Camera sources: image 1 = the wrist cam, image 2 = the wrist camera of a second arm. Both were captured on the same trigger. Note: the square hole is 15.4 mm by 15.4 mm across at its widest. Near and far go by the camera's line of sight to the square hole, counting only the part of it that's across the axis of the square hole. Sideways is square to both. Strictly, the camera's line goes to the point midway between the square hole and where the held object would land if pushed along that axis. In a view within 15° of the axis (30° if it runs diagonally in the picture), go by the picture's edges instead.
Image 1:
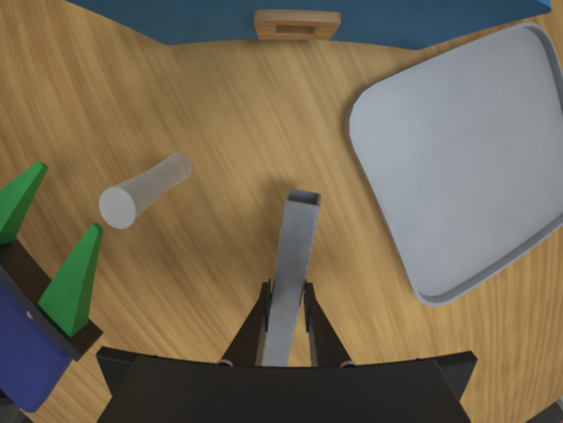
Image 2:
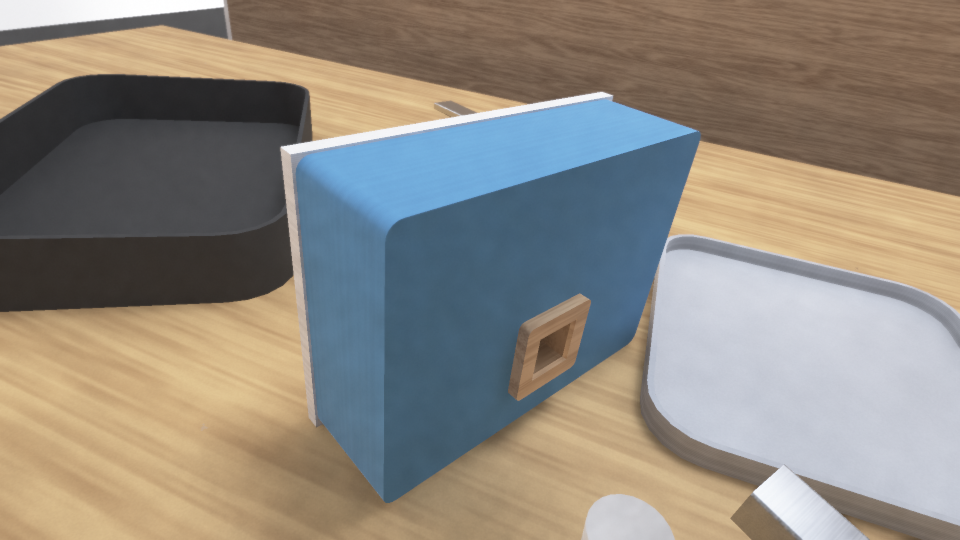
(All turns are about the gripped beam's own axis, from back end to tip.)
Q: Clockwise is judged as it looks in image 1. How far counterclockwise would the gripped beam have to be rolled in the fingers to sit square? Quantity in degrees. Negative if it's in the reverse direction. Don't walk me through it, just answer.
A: 7
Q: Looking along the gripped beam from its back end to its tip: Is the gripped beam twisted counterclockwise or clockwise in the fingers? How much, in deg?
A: Counterclockwise, 7°
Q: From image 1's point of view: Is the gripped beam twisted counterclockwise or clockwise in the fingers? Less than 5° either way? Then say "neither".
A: Clockwise
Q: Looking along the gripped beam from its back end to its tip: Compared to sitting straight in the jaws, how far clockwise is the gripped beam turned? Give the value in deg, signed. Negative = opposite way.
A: -7
